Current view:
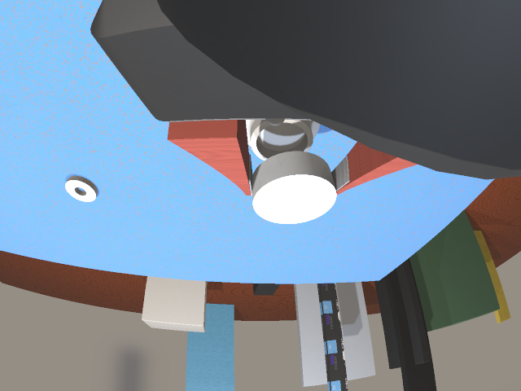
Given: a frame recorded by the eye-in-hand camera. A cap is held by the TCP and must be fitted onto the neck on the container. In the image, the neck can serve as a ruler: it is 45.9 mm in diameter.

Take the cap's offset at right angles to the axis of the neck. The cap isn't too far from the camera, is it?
Yes, it is.
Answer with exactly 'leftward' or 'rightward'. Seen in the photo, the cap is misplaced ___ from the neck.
rightward
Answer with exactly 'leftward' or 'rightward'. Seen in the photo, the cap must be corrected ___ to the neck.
leftward
